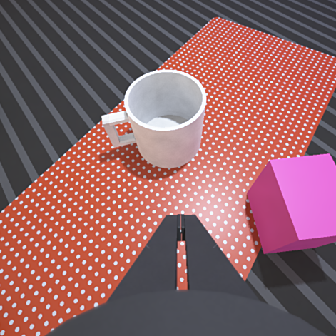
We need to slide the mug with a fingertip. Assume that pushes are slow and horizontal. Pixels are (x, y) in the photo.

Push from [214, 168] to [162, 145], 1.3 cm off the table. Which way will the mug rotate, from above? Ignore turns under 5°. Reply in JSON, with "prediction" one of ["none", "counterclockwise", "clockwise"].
{"prediction": "clockwise"}
